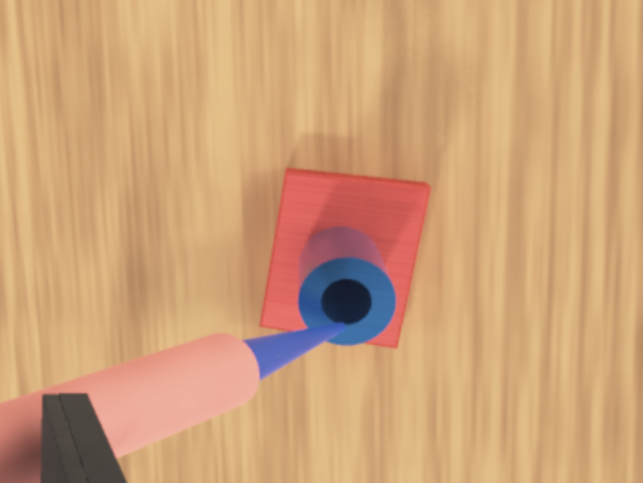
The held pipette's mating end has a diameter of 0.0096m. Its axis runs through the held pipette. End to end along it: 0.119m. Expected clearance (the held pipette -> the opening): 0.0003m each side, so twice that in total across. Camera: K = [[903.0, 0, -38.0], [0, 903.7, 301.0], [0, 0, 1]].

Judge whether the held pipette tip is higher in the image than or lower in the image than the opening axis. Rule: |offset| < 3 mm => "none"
Lower

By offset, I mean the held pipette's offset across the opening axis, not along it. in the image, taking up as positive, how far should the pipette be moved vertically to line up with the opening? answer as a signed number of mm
+5 mm
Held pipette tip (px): (341, 326)
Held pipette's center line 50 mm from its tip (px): (203, 378)
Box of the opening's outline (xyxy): [320, 278, 371, 324]
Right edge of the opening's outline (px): (371, 303)
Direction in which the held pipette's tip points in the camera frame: [0.76, -0.17, 0.63]
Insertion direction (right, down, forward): [0.35, -0.22, 0.91]
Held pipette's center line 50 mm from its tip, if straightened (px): (352, 402)
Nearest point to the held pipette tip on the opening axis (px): (346, 304)
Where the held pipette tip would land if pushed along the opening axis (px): (340, 323)
